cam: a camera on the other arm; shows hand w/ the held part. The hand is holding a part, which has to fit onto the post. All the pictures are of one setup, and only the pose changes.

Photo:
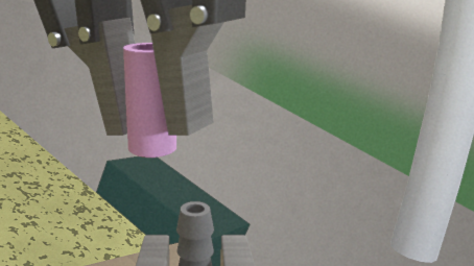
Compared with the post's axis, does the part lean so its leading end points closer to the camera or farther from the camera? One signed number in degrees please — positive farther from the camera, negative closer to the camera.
0
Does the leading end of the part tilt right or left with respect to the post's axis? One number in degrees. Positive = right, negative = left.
0
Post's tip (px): [195, 208]
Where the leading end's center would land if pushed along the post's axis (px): [153, 171]
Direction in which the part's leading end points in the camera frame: [0.00, 0.95, 0.31]
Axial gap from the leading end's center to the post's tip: 8.7 mm

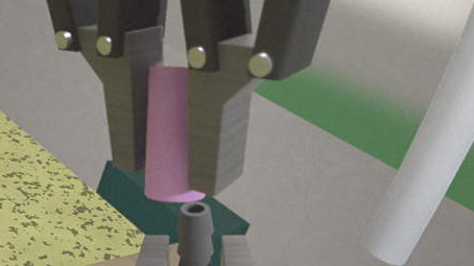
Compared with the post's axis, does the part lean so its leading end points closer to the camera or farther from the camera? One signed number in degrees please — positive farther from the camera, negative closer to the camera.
-14
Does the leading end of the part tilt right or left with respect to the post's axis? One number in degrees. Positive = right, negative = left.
-3
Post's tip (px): [195, 208]
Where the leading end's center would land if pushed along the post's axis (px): [175, 224]
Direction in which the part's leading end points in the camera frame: [-0.04, 1.00, 0.06]
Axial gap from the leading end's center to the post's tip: 8.9 mm

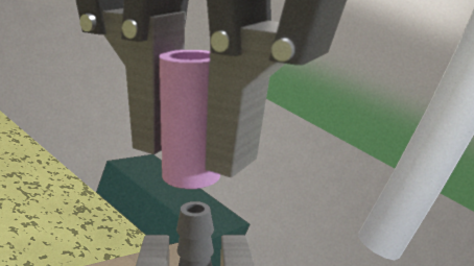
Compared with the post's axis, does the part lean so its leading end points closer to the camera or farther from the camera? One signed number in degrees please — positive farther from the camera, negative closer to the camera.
0
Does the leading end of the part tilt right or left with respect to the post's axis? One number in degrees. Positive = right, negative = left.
0
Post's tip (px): [195, 208]
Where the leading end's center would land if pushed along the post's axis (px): [191, 212]
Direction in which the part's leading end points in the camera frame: [0.00, 0.95, 0.31]
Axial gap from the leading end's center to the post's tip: 11.4 mm

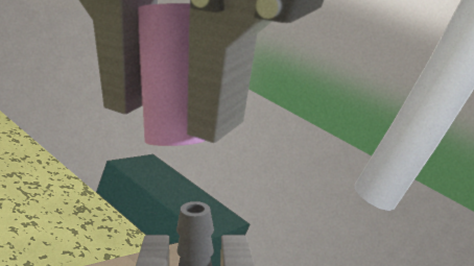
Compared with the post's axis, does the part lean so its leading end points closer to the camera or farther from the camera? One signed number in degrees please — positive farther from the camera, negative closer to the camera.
-12
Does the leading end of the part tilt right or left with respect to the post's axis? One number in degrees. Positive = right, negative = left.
2
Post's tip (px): [195, 208]
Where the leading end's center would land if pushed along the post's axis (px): [176, 223]
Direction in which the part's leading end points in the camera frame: [0.04, 0.99, 0.10]
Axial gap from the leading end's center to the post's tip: 24.3 mm

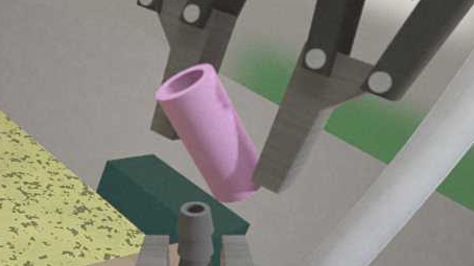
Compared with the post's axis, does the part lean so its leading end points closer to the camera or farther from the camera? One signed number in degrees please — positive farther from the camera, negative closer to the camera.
9
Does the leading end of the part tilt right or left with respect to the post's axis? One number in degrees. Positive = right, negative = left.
26
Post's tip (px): [195, 208]
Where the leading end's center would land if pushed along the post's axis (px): [239, 213]
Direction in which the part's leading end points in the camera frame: [0.45, 0.81, 0.38]
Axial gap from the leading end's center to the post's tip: 9.6 mm

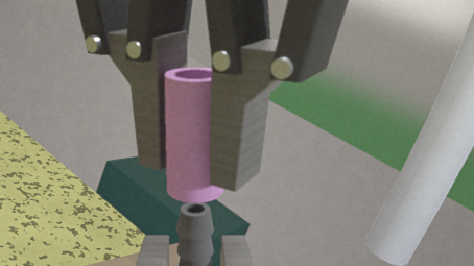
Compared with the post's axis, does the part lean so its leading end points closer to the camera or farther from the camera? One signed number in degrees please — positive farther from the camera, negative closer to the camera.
0
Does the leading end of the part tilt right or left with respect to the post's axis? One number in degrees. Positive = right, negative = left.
0
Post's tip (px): [195, 208]
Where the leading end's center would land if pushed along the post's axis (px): [195, 208]
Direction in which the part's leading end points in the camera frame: [0.00, 0.95, 0.31]
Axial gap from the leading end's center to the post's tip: 6.0 mm

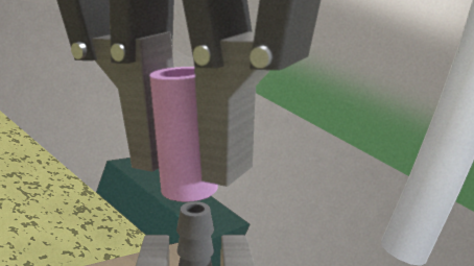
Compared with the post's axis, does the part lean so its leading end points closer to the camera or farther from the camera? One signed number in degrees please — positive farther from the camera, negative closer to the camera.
-2
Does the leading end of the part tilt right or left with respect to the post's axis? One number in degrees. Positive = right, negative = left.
4
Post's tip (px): [195, 208]
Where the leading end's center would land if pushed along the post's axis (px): [189, 208]
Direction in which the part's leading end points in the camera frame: [0.07, 0.96, 0.28]
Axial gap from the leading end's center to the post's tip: 6.3 mm

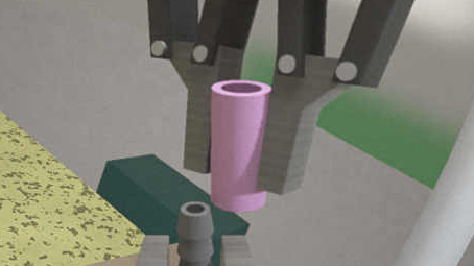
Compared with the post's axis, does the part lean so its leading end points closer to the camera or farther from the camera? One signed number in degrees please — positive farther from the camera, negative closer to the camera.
0
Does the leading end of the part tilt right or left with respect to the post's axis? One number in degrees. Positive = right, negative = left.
0
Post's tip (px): [195, 208]
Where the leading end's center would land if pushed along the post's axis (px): [237, 203]
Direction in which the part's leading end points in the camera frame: [0.00, 0.95, 0.31]
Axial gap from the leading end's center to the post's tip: 1.4 mm
